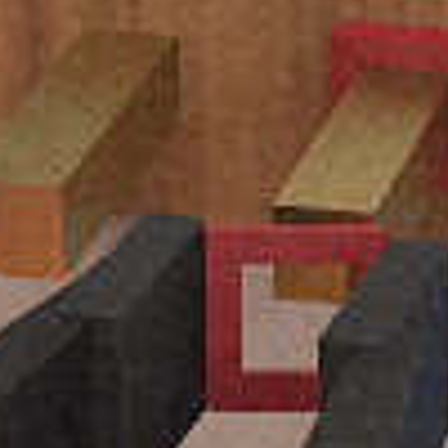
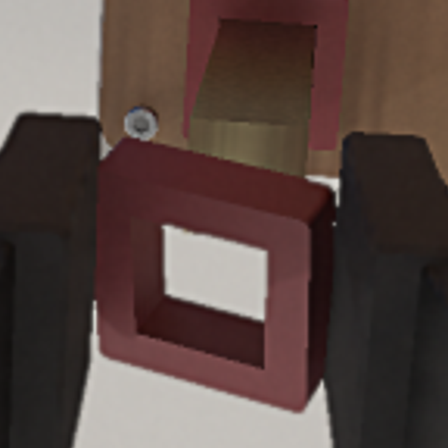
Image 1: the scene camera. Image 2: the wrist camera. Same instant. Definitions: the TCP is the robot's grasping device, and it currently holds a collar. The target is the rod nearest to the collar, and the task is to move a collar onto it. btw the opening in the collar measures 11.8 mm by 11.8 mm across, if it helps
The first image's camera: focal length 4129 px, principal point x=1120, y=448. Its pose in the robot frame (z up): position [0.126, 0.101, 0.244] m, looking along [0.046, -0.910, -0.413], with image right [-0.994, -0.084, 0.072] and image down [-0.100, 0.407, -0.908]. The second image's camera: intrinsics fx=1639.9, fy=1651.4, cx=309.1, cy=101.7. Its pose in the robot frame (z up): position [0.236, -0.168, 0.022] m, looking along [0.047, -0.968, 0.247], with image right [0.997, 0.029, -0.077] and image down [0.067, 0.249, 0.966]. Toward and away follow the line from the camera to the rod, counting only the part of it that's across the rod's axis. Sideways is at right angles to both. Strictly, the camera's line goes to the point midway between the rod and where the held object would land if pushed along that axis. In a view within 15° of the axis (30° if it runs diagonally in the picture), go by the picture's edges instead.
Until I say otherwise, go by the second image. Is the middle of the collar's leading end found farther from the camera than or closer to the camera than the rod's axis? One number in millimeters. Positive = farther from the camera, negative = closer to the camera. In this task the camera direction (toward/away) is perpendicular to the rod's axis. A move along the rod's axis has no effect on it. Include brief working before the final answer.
The second image: leading end at x=227, y=254, rod at x=245, y=180
The first image: leading end at x=291, y=315, rod at x=324, y=256
Let g be the gap along the axis, d the offset away from the second image's camera, and s the offset to the right in the second image
s ≈ -0.4 mm
In the second image it looks 6.3 mm out along the axis: 0.3 g + 0.96 d = 6.3
In the first image it looks 7.2 mm out along the axis: 0.43 g - 0.84 d + 0.34 s = 7.2
Solving: g = 18.6 mm, d = 0.8 mm
Answer: 0.8
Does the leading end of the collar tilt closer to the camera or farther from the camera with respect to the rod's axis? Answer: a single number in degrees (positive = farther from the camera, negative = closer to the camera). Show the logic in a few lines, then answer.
Leading end at x=227, y=254
10 mm back along its center line: x=175, y=323
If it were straight, that would be at x=220, y=297
The difference has a component of 38.1 px farther from the camera
At about 12.04 px/mm, that's 38.1 / 12.04 = 3.2 mm
Its tail end leans asin(3.2 / 10) = 19° that way, so its leading end points closer to the camera
Answer: -19
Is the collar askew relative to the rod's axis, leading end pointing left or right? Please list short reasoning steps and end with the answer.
Leading end at x=227, y=254
10 mm back along its center line: x=175, y=323
If it were straight, that would be at x=220, y=297
The difference has a component of 40.0 px left
At about 12.79 px/mm, that's 40.0 / 12.79 = 3.1 mm
Its tail end leans asin(3.1 / 10) = 18° that way, so its leading end points right
Answer: right
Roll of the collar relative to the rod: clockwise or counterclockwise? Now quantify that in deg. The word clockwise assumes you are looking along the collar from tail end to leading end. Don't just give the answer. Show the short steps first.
Across its leading end, its midline runs from x=125, y=227 to x=334, y=282
Matched to the rod, that would run from x=125, y=227 to x=334, y=282
So it's rolled about 0°
Answer: 0°
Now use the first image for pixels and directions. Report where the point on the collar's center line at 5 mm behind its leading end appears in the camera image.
x=297, y=320
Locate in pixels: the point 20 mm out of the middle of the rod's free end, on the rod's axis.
x=283, y=325
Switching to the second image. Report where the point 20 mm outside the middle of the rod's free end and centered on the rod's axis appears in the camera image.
x=233, y=252
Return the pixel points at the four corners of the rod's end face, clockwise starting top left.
x=189, y=118, x=309, y=127, x=300, y=242, x=182, y=233
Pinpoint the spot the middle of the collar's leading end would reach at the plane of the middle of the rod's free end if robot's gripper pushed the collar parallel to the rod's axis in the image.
x=239, y=187
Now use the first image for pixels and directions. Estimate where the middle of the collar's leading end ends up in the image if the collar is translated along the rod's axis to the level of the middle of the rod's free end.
x=329, y=250
